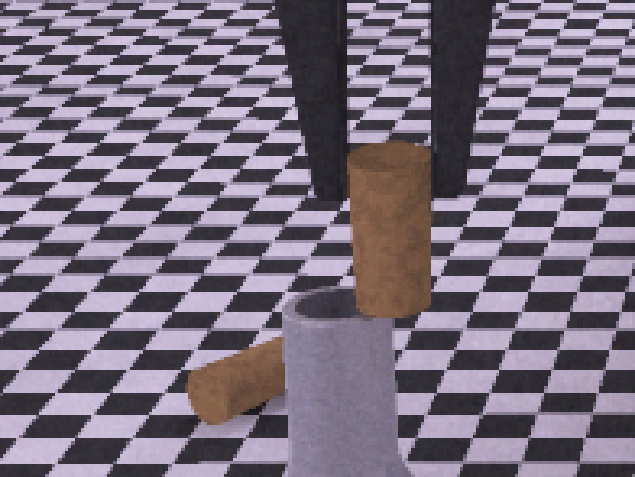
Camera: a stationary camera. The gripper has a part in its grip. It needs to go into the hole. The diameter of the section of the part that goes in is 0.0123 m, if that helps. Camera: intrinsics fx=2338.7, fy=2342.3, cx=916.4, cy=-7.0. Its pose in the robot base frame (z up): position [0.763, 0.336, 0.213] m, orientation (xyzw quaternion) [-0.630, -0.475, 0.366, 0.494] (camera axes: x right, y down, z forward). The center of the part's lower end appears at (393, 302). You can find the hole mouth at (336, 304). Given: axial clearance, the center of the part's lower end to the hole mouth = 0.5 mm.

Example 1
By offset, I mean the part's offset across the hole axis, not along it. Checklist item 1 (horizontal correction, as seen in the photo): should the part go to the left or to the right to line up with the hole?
Left
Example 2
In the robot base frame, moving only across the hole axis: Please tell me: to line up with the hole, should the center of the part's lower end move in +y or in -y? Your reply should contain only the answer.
-y
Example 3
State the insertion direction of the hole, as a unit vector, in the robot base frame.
[0.00, 0.00, -1.00]
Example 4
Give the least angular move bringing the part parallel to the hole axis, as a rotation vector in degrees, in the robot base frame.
[1, -3, 0]
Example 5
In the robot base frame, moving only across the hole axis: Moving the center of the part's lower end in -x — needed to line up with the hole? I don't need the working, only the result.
Yes
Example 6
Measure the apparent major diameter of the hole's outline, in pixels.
84 px
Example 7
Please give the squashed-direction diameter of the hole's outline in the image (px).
30 px
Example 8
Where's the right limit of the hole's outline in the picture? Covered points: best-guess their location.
(378, 300)
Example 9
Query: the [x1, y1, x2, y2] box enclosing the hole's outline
[294, 289, 378, 319]
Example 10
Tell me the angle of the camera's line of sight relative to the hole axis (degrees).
69 degrees
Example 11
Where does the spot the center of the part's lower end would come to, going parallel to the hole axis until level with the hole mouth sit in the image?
(393, 305)
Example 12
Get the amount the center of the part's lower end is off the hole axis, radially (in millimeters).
9.2 mm
